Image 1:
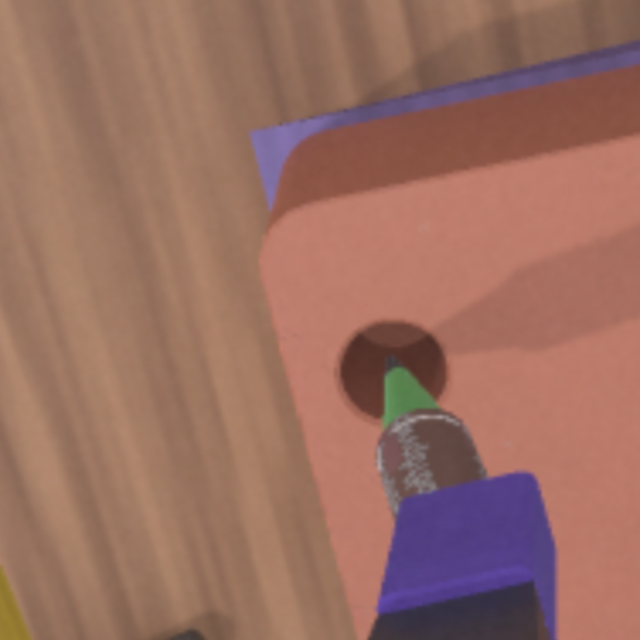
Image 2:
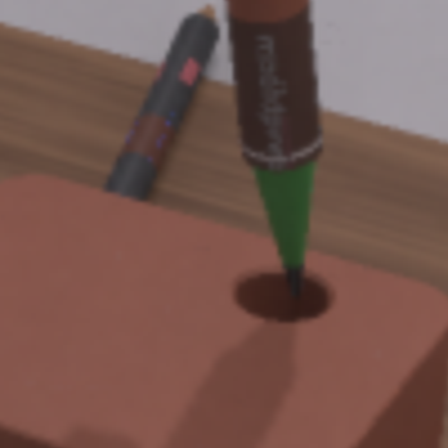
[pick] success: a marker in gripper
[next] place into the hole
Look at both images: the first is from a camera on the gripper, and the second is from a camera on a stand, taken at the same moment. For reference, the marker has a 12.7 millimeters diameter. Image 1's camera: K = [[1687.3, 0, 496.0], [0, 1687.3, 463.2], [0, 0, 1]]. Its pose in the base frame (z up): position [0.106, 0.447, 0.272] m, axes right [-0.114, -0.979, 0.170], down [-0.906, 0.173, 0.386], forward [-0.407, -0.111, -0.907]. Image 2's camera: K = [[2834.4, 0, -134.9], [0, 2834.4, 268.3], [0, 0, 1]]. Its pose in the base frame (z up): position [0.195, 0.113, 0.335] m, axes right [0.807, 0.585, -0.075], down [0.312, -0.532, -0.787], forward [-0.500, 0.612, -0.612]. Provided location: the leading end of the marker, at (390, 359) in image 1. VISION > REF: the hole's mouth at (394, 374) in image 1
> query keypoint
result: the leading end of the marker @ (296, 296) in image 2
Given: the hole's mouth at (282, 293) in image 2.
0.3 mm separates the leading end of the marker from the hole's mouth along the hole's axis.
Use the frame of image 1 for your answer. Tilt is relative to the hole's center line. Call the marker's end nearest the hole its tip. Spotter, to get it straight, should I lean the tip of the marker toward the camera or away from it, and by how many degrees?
Away from the camera, 4°
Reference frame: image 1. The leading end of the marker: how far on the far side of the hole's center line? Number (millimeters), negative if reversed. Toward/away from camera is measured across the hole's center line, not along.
-2.4
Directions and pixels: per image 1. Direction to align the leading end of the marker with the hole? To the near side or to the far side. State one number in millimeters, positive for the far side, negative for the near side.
2.4
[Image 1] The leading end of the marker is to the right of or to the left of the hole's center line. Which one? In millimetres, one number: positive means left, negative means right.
0.5
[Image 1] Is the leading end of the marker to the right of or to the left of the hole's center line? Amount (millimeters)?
left, 0.5 mm
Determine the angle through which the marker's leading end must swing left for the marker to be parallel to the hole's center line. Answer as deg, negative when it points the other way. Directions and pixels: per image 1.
-9
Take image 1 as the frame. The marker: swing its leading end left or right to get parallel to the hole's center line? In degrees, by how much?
right, 9 degrees
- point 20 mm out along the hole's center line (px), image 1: (393, 428)
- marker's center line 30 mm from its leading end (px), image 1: (425, 455)
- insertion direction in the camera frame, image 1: [-0.05, -0.41, 0.91]
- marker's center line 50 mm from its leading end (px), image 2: (271, 34)
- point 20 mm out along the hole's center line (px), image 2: (291, 186)
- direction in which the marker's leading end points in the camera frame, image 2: [0.16, 0.80, 0.58]
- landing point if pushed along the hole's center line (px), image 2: (296, 297)
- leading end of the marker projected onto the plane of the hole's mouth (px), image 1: (390, 358)
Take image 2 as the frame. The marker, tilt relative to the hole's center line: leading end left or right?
right
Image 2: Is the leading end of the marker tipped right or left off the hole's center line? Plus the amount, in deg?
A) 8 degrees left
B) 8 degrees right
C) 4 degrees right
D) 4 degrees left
B
